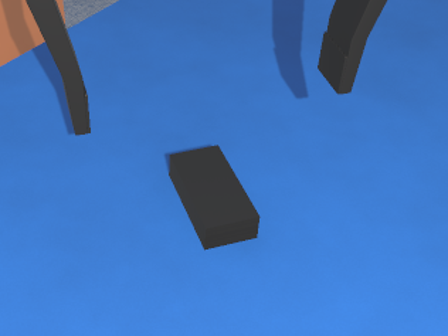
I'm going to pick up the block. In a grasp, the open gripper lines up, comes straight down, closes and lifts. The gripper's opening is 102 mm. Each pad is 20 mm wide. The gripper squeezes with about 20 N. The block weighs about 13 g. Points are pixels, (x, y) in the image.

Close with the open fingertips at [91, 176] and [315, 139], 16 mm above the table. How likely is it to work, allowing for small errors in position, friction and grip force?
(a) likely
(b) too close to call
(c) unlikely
c
